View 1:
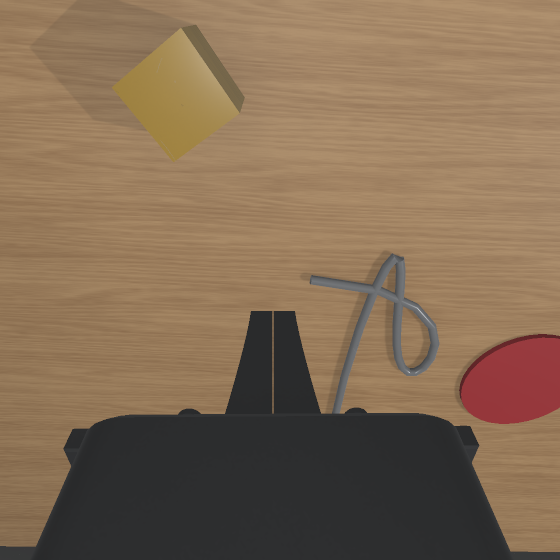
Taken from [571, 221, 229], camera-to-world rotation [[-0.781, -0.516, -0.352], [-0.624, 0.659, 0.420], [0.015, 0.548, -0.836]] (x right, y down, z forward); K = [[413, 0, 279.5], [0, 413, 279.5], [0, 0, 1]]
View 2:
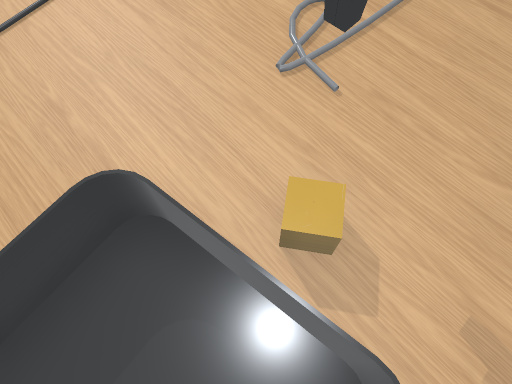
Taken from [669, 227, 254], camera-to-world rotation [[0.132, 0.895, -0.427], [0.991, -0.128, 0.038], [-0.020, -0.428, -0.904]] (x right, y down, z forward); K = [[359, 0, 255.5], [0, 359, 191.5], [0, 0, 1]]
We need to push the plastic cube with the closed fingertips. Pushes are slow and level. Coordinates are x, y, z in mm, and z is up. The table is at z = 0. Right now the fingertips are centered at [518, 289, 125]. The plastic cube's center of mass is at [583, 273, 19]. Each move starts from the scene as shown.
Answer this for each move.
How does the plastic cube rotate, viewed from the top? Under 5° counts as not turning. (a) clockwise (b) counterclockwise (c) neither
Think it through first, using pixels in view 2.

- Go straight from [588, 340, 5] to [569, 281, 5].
Center of mass: [310, 216]
Path: [400, 218] to [316, 205]
Looking along the push, its line passes 15 mm right of the center of mass.
Pushing on the right turns it counterclockwise.
Answer: b

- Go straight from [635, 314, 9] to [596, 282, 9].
Center of mass: [310, 216]
Path: [385, 286] to [326, 237]
Looking along the push, its line passes 1 mm left of the center of mass.
The fingertip meets that side 33° from head-on, so it slides along it, and the force ends up left of the center of mass.
That turns it clockwise.
Answer: a

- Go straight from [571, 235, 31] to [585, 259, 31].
Center of mass: [310, 216]
Path: [255, 202] to [293, 216]
Looking along the push, its line passes 9 mm right of the center of mass.
Pushing on the right turns it counterclockwise.
Answer: b
